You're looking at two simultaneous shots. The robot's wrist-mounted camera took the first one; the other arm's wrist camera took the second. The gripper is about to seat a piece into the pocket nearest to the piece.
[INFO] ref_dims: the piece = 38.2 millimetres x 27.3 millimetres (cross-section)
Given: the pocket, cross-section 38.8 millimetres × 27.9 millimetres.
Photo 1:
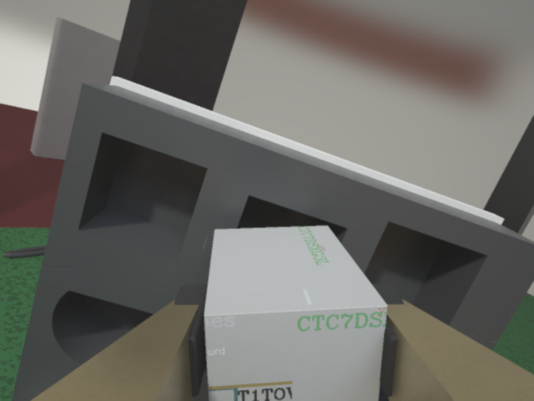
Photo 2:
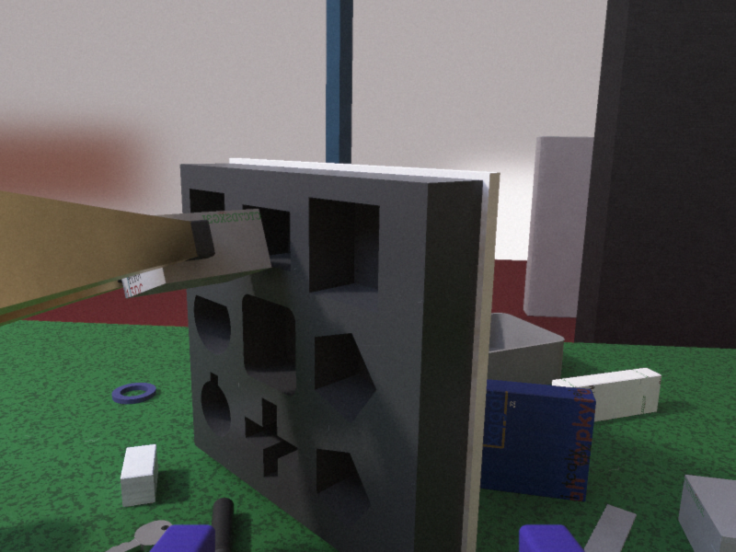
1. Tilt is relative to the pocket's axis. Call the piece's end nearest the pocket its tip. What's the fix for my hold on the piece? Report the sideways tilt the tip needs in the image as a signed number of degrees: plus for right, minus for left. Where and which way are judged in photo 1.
2°

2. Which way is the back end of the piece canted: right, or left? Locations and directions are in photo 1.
It's canted right.

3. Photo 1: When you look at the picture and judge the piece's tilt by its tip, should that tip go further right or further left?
The tip should go further right.

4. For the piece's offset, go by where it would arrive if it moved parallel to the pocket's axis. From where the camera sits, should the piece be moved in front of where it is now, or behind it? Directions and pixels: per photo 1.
in front

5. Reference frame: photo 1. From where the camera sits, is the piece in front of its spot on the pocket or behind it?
behind

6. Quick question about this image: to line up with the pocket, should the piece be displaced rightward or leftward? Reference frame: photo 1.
It should be displaced rightward.

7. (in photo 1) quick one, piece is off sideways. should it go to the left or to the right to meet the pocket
to the right

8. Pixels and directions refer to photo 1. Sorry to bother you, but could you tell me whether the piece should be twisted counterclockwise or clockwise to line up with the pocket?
Clockwise

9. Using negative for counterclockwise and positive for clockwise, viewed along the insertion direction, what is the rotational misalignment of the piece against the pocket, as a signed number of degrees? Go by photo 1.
-20°

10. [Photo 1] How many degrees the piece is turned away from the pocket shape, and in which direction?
20° counterclockwise
